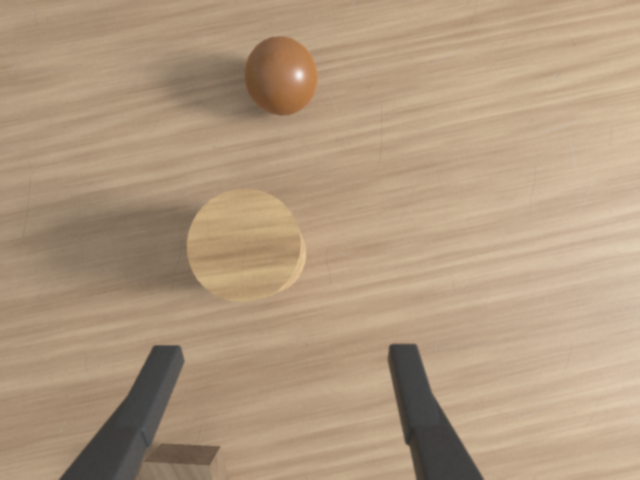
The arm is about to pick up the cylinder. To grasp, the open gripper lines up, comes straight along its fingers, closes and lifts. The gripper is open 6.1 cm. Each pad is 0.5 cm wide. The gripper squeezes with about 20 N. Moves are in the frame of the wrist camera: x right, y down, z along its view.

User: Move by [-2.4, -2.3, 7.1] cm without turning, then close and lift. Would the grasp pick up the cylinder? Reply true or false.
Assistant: true
